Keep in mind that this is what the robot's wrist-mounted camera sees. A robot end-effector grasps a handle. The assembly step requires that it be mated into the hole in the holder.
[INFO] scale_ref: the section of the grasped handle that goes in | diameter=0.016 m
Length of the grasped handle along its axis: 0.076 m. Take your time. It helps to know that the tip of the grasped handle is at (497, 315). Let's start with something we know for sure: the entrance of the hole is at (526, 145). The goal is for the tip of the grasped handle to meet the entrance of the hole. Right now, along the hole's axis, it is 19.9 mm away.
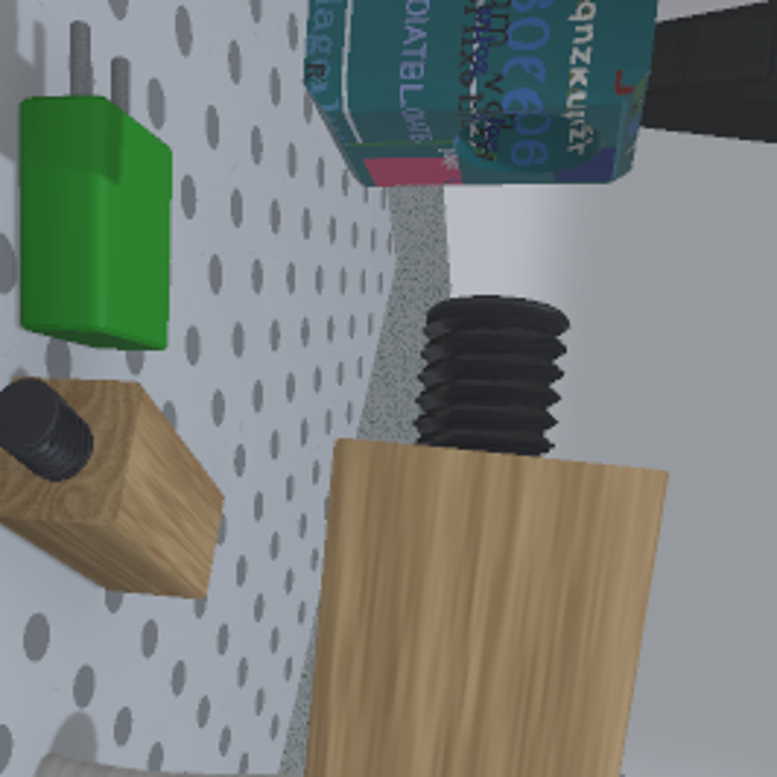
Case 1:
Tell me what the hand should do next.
Shift the handle 1.3 mm right and 6.7 mm away from the camera. Then guide it straight in.
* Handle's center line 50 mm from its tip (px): (442, 764)
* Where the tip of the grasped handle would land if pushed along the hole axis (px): (517, 119)
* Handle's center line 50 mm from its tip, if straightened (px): (451, 762)
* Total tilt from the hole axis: 2°
